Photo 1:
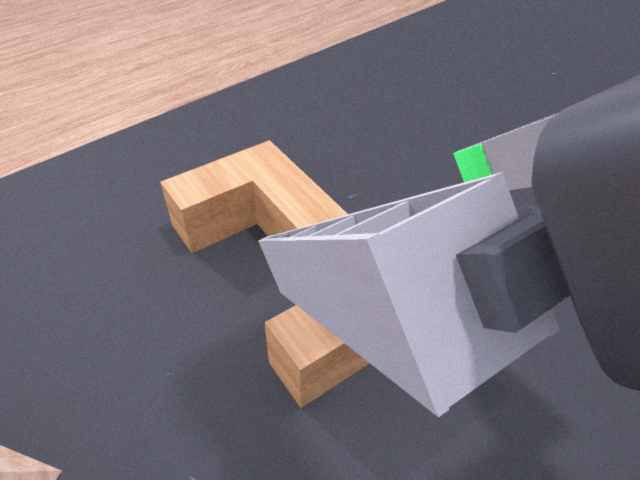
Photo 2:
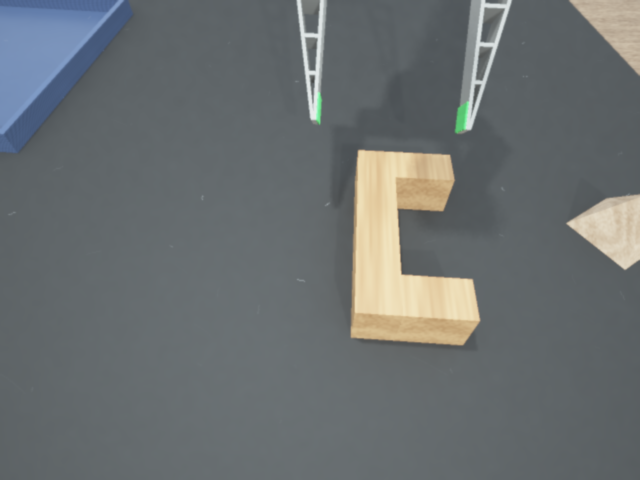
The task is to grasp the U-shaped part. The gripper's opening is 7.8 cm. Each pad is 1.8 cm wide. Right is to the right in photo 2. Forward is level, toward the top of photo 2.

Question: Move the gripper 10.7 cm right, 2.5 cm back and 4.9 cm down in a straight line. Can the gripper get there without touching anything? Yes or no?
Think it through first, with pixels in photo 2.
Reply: Path of the gripper's tip: (388, 126) to (554, 217)
Height above the table: 6.1 cm to 1.3 cm
After 6.7 cm, a finger hits the U-shaped part at (415, 175).
Answer: No
